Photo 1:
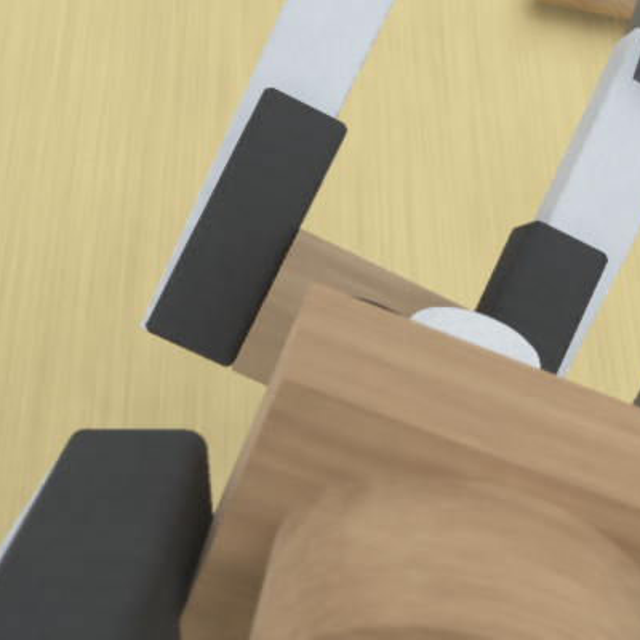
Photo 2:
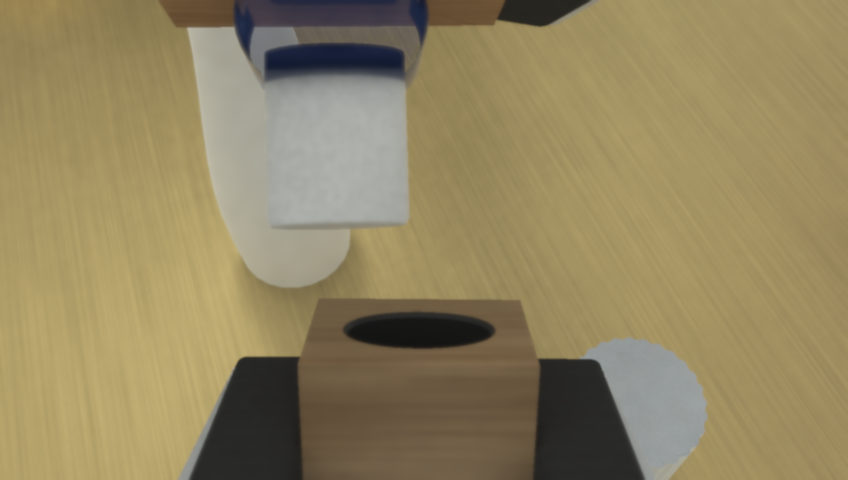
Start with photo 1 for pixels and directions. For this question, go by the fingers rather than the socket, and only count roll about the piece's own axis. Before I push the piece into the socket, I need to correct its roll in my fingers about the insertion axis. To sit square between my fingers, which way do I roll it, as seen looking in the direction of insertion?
Counterclockwise

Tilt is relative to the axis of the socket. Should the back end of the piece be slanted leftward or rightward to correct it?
It should be slanted rightward.

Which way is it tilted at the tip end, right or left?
right

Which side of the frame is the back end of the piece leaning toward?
Left

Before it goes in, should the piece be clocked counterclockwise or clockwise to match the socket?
clockwise

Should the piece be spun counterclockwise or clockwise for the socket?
Clockwise

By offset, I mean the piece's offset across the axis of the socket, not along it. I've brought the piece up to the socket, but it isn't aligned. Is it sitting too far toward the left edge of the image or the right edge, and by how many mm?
The right edge, 9.2 mm

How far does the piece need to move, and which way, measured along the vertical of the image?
1.4 mm toward the bottom

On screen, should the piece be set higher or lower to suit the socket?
lower

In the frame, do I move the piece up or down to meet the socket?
down

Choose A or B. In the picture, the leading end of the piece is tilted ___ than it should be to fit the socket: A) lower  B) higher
B
